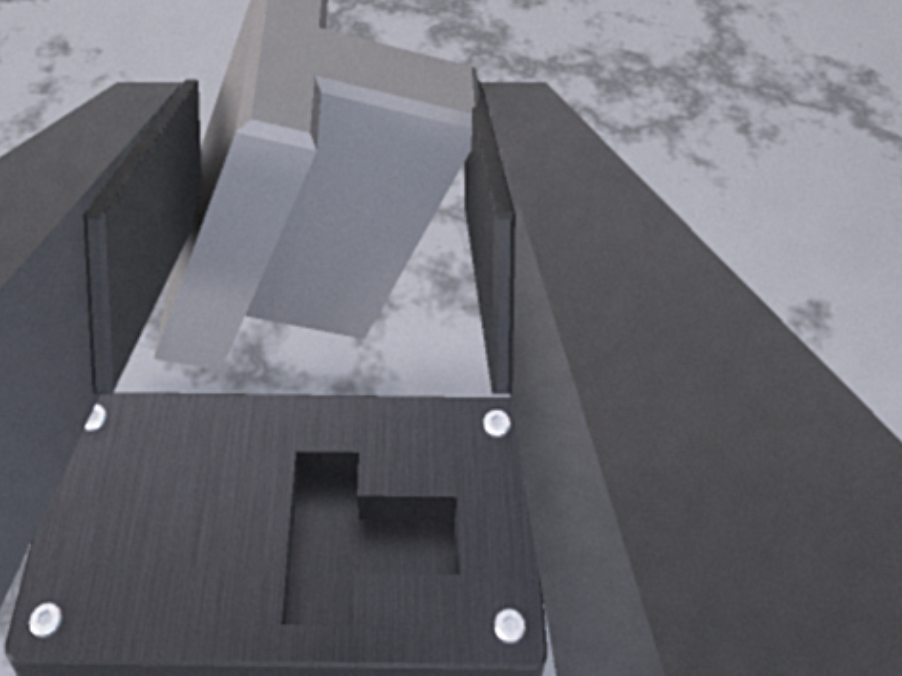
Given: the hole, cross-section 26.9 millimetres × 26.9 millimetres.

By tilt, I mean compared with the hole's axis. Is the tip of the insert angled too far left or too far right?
Too far left
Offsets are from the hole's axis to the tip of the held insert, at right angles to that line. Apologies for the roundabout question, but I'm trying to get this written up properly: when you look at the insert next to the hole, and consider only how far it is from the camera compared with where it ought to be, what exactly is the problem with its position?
It's too close to the camera
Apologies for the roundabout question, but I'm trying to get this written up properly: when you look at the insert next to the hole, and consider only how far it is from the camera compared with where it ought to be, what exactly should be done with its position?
Move it farther from the camera
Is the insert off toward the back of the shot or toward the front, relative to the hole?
Toward the front
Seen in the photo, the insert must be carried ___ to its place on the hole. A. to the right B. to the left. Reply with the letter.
A
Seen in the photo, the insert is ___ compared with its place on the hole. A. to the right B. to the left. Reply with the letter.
B
